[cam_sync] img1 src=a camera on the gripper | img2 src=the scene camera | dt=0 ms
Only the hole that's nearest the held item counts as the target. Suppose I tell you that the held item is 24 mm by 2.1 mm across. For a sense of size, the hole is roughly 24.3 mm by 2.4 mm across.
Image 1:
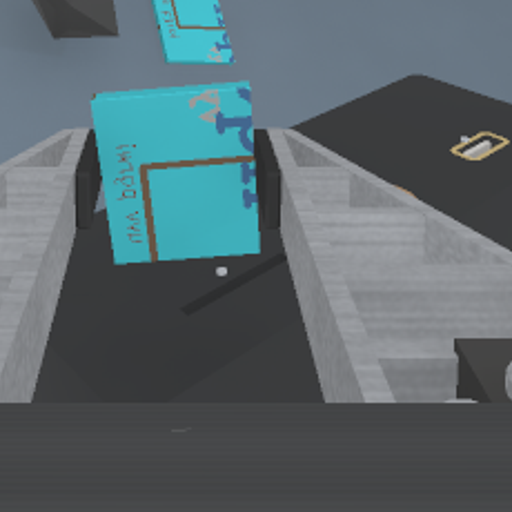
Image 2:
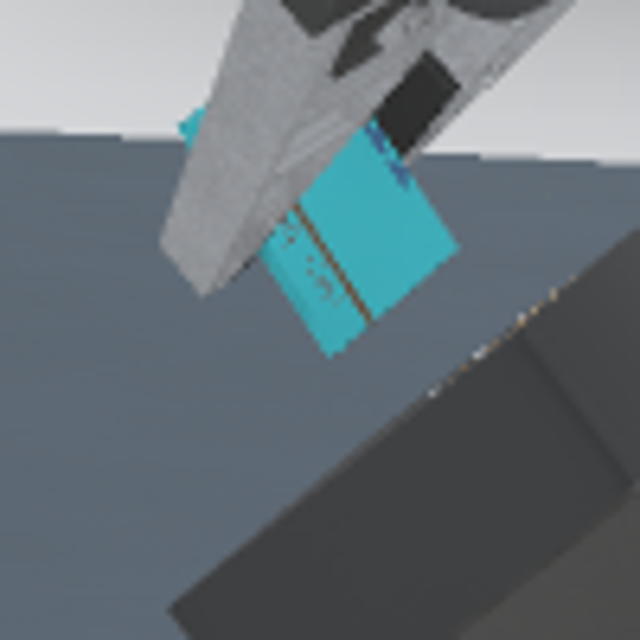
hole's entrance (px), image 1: [236, 282]
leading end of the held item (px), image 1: [187, 254]
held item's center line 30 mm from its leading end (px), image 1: [171, 101]
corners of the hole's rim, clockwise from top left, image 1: [179, 308], [280, 252], [289, 258], [188, 315]
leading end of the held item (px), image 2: [394, 302]
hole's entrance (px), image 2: [461, 373]
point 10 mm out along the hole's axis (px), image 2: [410, 305]
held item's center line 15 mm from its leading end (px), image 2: [324, 195]
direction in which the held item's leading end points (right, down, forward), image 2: [0.55, 0.84, 0.00]
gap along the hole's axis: 11.3 mm
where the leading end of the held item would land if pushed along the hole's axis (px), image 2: [452, 381]
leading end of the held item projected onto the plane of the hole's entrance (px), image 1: [190, 312]
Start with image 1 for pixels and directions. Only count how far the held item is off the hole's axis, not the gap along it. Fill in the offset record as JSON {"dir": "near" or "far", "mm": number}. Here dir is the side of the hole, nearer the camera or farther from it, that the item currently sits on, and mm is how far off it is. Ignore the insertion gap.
{"dir": "near", "mm": 7.9}
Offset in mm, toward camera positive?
7.9 mm
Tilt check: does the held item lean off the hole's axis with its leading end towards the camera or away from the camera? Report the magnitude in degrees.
away, 8 degrees
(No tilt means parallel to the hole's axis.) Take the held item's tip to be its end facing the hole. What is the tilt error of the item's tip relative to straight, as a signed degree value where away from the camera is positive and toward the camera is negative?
+8°
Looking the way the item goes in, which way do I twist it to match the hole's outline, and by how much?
Counterclockwise, 38°
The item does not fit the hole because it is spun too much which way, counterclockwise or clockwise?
clockwise
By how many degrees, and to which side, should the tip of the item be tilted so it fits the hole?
2° to the left
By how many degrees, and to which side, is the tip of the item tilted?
2° to the right
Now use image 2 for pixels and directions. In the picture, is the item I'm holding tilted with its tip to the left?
Yes
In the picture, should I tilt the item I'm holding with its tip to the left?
No
